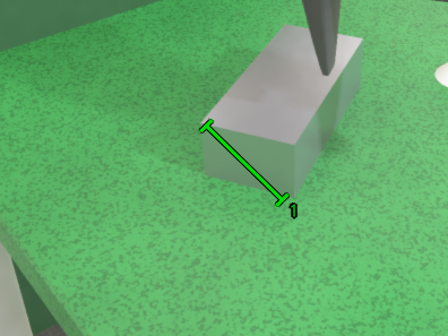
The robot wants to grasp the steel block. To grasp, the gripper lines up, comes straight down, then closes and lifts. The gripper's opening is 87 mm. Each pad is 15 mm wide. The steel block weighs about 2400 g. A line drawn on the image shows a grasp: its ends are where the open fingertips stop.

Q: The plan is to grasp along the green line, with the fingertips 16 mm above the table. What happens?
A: It slips out as the fingers close.
